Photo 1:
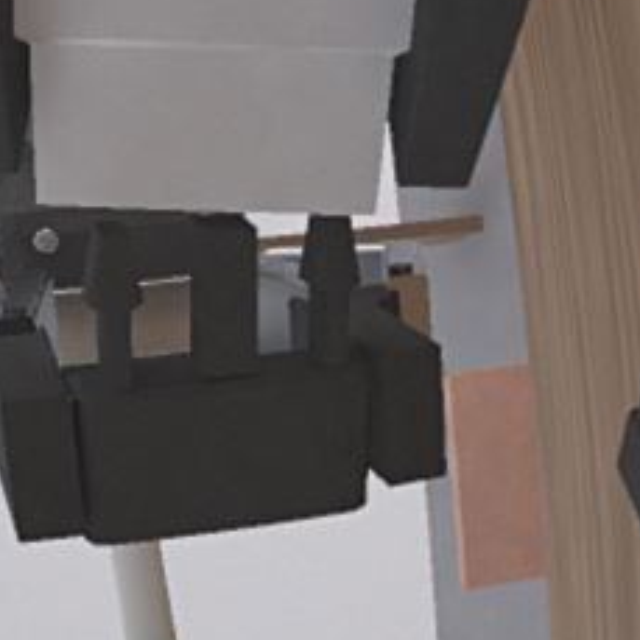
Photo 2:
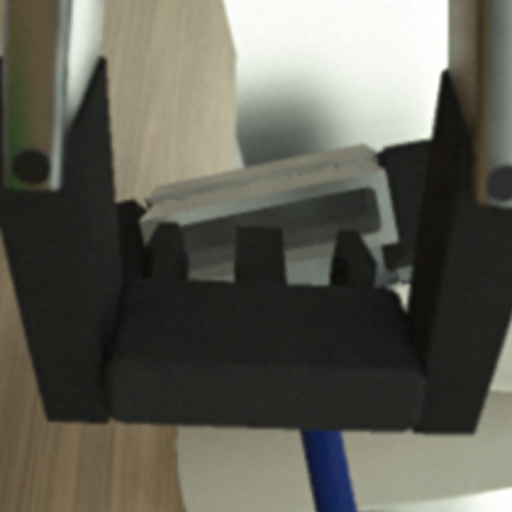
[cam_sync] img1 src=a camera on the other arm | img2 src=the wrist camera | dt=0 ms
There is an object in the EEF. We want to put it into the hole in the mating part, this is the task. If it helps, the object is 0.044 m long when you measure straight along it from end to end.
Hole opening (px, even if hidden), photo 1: (207, 185)
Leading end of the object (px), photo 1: (223, 220)
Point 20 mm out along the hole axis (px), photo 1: (202, 309)
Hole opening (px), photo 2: (269, 230)
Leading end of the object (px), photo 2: (258, 245)
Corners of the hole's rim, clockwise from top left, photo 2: (155, 230), (374, 185), (383, 231), (165, 276)
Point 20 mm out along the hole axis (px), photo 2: (270, 250)
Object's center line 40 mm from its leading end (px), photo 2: (264, 382)
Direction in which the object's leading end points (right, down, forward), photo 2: [-0.05, -0.51, 0.86]
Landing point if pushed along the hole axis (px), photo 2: (258, 240)
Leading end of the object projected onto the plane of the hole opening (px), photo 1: (224, 191)
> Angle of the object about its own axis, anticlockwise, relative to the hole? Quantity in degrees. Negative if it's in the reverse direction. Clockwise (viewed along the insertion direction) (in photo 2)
-15
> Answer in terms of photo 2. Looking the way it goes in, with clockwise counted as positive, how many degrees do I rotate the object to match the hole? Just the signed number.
-15
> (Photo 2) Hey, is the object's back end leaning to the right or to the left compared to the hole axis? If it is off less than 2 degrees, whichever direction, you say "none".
none
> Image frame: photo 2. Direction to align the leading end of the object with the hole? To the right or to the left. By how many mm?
Right, 2 mm
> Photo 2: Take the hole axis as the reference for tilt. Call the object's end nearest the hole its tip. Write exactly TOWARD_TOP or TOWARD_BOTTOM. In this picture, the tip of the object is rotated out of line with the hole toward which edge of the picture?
TOWARD_TOP
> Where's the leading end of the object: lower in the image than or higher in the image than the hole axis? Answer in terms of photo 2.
Lower
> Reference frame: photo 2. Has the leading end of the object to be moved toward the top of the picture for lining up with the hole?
Yes
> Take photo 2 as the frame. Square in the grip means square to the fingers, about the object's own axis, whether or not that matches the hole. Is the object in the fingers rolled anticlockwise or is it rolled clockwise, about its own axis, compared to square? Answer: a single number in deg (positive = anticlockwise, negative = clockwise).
-2
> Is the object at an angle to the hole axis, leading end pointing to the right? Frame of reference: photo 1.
No
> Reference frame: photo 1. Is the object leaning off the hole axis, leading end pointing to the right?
No
